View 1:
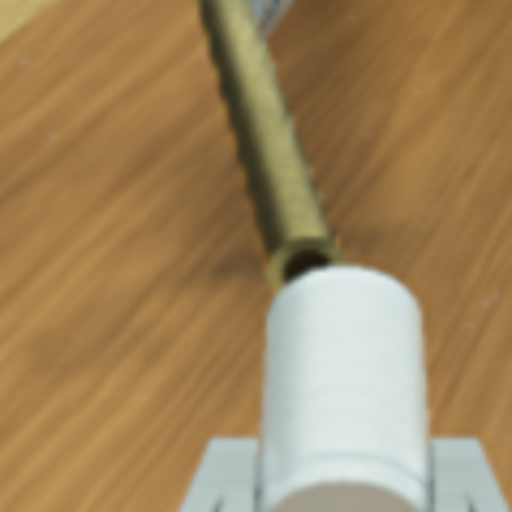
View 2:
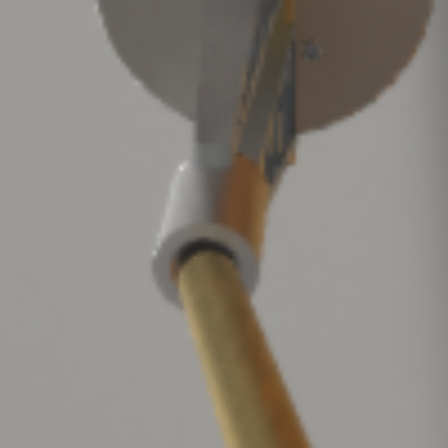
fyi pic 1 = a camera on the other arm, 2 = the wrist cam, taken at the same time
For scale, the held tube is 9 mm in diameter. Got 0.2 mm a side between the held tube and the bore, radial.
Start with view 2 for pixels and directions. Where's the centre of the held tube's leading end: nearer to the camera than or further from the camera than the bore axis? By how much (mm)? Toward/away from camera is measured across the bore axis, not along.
nearer, 4 mm

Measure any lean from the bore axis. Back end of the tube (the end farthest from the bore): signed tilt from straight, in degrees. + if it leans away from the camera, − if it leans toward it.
-12°

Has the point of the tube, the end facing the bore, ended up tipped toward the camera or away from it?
Away from it

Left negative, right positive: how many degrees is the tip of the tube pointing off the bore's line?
-10°

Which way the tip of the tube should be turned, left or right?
It should be turned to the right.
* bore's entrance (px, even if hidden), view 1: (344, 326)
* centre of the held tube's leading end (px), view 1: (307, 272)
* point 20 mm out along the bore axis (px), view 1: (344, 209)
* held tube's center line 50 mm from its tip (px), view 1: (254, 104)
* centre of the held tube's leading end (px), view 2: (208, 281)
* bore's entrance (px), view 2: (205, 270)
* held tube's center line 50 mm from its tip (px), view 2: (257, 420)
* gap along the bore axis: 11 mm
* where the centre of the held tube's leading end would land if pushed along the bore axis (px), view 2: (215, 246)
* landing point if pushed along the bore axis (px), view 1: (305, 338)
